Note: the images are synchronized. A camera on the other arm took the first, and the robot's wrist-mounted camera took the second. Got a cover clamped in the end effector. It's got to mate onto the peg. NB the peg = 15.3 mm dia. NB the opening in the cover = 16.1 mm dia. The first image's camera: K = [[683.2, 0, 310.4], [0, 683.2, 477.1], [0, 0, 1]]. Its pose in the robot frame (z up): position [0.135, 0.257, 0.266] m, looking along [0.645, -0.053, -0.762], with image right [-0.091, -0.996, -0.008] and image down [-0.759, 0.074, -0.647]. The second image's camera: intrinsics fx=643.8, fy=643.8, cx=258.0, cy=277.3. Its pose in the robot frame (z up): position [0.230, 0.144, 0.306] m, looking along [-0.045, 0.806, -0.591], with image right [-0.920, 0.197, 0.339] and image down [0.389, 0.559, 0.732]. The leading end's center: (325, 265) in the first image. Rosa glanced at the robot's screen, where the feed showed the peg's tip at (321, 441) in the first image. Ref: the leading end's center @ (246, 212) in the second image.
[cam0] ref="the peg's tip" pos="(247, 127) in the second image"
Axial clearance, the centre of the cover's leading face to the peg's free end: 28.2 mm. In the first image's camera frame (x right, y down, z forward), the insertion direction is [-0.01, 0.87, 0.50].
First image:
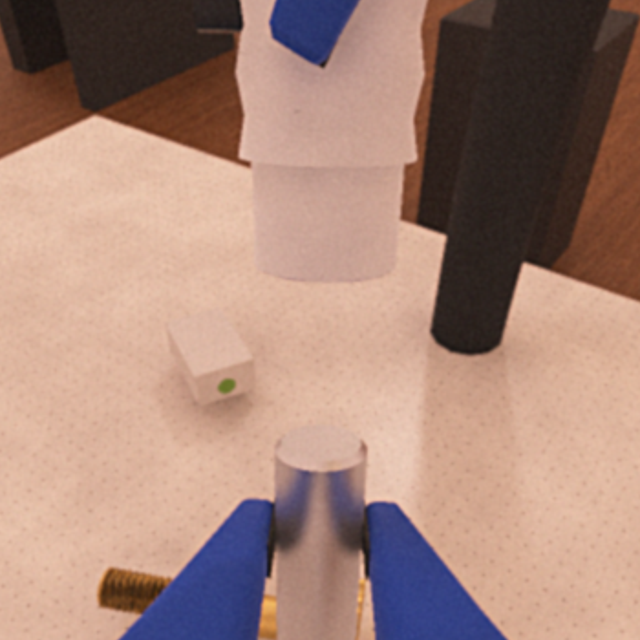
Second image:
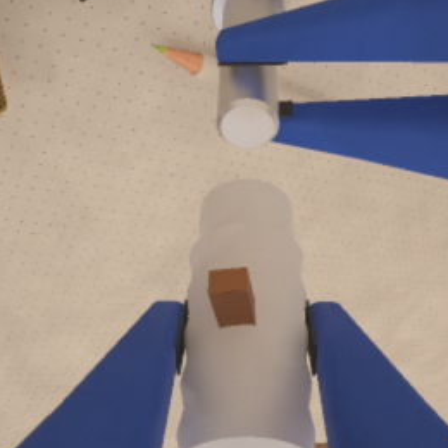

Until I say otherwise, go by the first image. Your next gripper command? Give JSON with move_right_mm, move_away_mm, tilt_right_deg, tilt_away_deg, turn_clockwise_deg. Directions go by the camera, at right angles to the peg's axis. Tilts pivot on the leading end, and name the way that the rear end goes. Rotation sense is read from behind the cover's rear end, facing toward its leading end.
{"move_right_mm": 0.1, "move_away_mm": 0.0, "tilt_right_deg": 0, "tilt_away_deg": 0, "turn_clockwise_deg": 0}
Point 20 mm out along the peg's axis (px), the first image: (324, 321)
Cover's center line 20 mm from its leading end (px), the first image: (329, 104)
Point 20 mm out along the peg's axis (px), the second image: (246, 185)
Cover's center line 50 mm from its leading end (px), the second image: (246, 427)
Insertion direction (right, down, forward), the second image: [0.00, -0.79, 0.61]
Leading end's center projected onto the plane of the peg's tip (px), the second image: (247, 127)
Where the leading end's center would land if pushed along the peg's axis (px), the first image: (320, 441)
